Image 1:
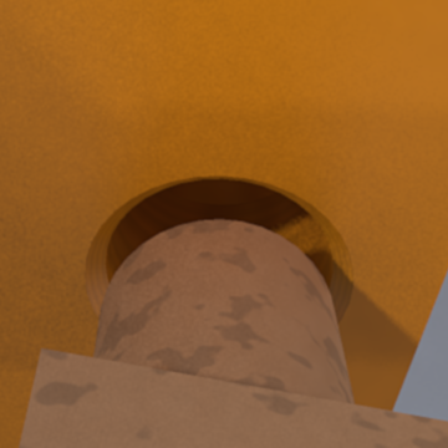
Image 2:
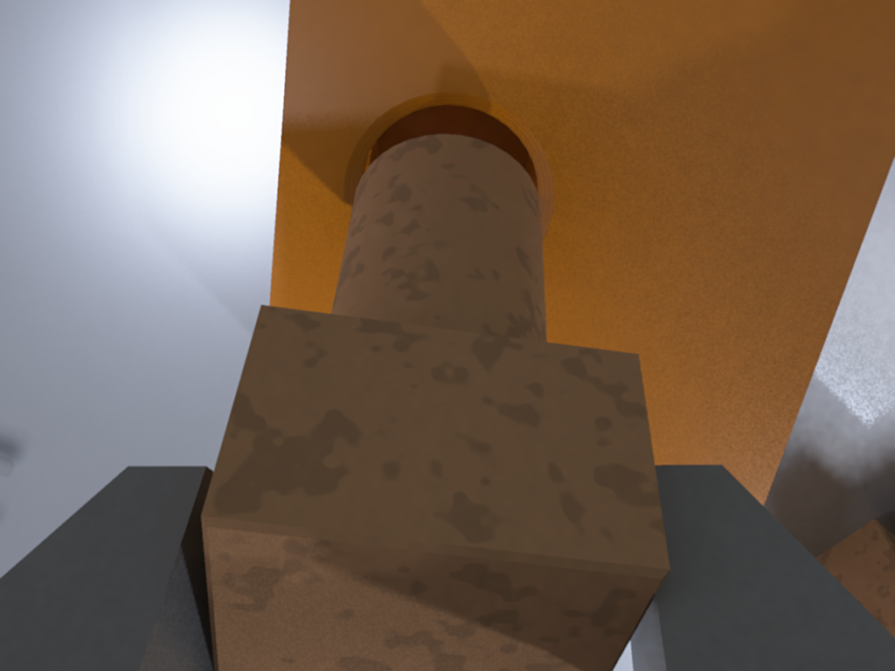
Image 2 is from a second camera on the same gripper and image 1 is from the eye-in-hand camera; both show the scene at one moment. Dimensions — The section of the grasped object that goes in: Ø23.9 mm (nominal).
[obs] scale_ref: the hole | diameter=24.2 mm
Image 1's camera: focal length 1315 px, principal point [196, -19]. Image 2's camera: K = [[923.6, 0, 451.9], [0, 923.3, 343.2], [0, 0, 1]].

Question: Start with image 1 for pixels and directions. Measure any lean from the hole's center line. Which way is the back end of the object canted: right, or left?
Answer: It's canted right.
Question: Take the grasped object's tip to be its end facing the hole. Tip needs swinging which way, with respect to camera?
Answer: Toward the camera.
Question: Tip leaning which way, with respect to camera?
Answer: Away from the camera.
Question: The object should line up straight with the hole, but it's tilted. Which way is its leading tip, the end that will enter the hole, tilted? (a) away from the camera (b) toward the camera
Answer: a
